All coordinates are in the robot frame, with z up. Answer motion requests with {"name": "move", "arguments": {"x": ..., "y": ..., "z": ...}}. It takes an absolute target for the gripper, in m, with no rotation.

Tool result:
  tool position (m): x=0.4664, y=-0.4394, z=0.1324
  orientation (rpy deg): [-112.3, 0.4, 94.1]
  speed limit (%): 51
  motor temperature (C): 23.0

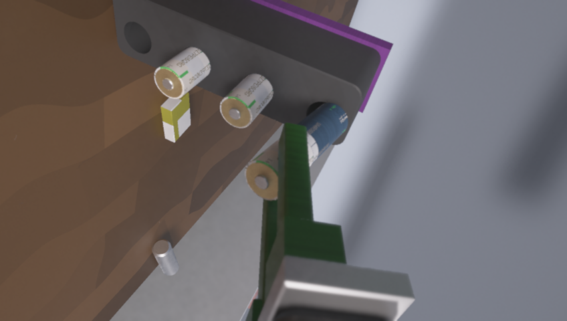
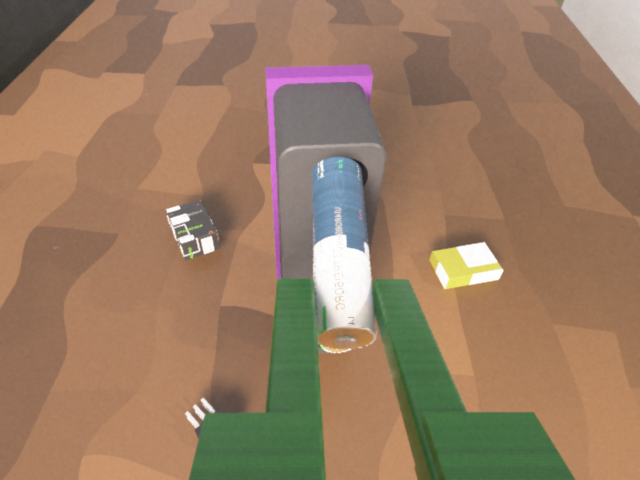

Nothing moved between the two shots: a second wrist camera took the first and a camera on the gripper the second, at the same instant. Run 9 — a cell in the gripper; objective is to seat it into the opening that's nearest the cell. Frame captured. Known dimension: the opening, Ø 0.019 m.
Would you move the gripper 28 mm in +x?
{"name": "move", "arguments": {"x": 0.4944, "y": -0.4394, "z": 0.1324}}
